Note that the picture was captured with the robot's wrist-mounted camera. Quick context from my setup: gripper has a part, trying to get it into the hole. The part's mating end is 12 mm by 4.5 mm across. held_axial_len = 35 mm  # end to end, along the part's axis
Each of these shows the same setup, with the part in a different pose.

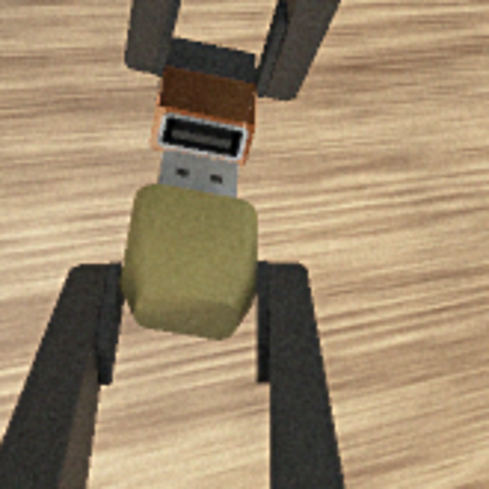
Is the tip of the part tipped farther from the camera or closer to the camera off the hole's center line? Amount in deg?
0°

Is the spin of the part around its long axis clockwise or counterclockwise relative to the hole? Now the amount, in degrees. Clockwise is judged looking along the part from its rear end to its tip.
Counterclockwise, 1°

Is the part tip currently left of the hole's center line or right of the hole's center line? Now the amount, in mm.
0 mm

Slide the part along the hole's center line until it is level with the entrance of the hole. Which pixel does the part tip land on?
[199, 147]

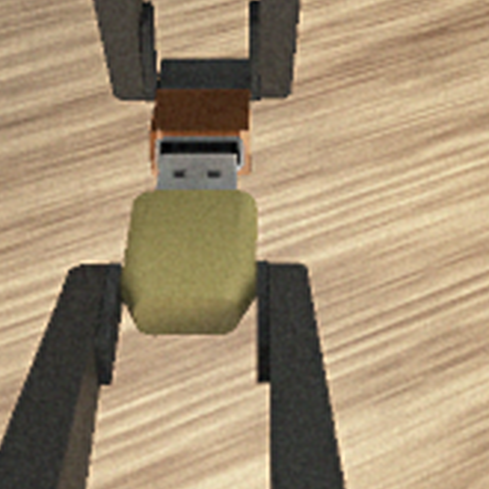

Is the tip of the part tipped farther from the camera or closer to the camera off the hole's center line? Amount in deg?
0°

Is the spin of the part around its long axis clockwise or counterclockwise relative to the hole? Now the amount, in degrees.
0°

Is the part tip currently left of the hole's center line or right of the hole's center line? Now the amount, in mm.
0 mm

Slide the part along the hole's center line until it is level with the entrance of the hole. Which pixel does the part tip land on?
[199, 153]

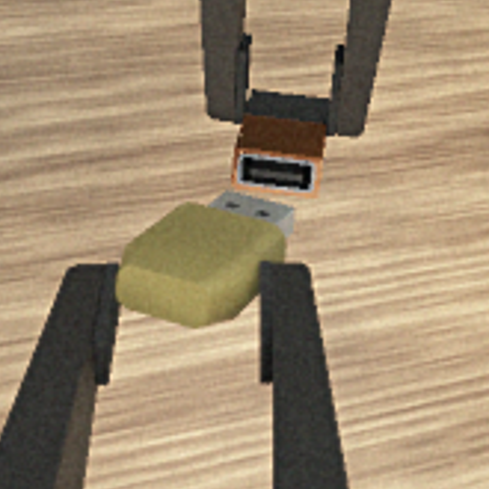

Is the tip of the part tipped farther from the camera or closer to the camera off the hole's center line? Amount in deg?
Farther, 8°

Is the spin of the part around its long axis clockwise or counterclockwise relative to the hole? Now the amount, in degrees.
Counterclockwise, 1°

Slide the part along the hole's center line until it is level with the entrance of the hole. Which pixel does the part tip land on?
[276, 136]

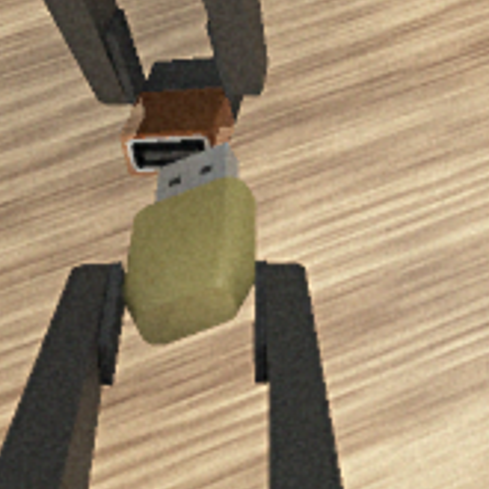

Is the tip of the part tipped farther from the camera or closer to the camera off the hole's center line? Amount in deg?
Farther, 4°

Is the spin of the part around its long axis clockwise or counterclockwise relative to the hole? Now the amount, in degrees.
Counterclockwise, 15°

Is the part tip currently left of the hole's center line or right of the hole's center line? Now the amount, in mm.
Right, 5 mm

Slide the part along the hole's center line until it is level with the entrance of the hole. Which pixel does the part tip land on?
[209, 136]

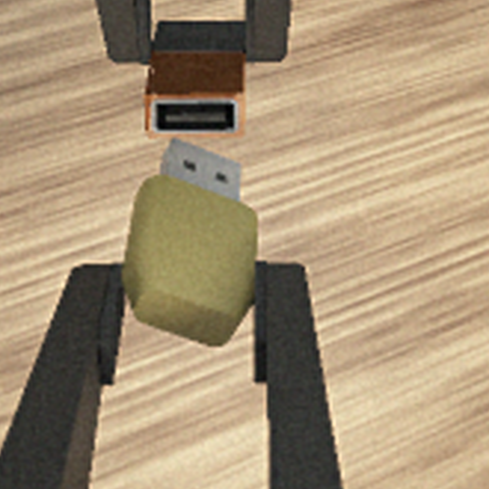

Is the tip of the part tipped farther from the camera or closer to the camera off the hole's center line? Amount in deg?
Closer, 1°

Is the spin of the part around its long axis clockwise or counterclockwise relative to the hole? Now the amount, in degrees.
Clockwise, 25°

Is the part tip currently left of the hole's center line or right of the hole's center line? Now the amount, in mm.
Right, 2 mm

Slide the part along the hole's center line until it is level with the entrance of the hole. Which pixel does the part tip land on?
[203, 138]

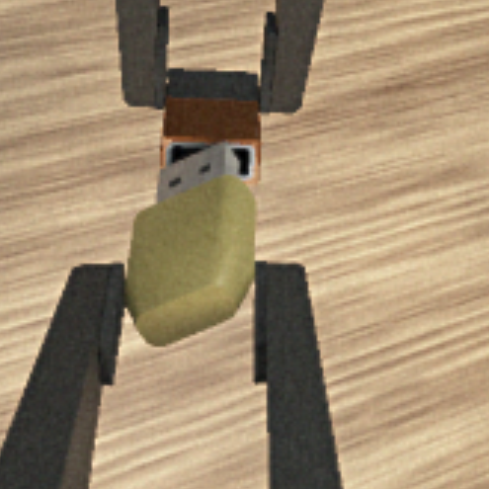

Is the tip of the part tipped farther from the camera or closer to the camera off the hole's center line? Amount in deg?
Closer, 3°

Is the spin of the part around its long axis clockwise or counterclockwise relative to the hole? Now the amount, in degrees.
Counterclockwise, 31°

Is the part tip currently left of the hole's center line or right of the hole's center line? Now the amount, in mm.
Left, 2 mm

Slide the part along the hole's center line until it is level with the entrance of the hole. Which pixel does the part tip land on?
[199, 158]
